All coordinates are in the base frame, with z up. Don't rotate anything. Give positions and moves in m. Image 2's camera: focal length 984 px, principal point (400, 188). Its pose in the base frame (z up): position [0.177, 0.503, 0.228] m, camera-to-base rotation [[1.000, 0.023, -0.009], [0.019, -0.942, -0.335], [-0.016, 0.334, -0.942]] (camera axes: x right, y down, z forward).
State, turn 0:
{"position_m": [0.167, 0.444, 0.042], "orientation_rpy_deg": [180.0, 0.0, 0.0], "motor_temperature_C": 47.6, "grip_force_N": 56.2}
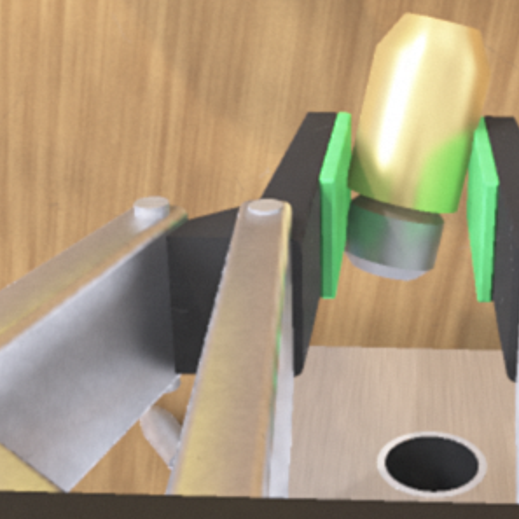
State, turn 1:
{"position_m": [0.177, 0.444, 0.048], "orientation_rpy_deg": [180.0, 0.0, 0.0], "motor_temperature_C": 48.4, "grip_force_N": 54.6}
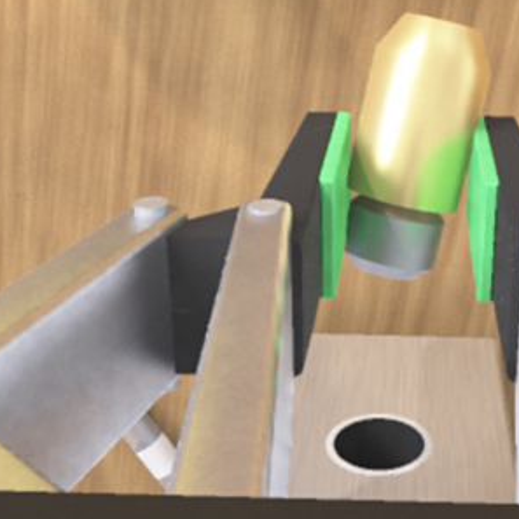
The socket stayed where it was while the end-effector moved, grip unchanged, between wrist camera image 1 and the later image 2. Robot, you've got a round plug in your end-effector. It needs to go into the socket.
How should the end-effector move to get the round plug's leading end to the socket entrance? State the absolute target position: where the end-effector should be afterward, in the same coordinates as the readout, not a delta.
[0.176, 0.405, 0.047]
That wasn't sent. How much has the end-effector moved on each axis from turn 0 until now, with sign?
[0.010, 0.000, 0.006]
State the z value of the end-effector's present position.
0.048
